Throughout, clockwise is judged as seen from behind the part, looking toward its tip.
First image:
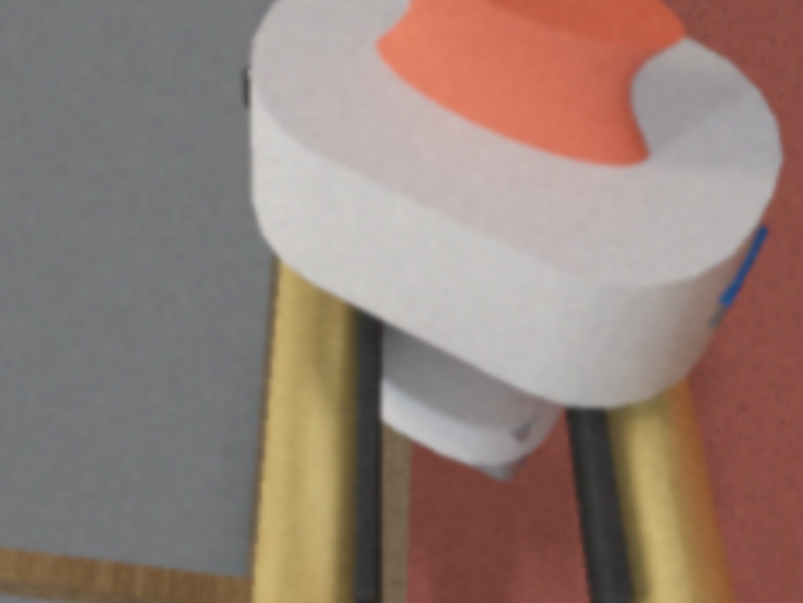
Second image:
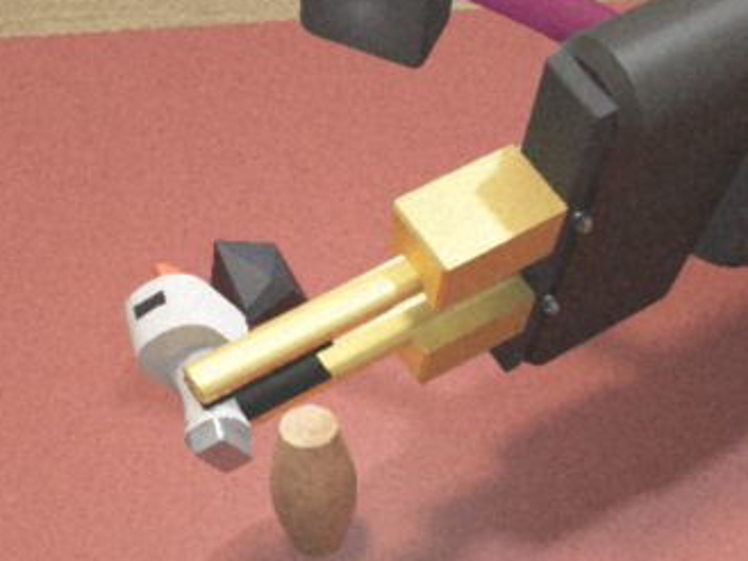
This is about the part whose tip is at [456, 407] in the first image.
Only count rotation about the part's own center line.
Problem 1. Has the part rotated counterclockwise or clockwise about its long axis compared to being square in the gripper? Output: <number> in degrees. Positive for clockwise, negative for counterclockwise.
29
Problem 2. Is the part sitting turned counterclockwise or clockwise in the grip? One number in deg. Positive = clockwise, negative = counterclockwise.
29
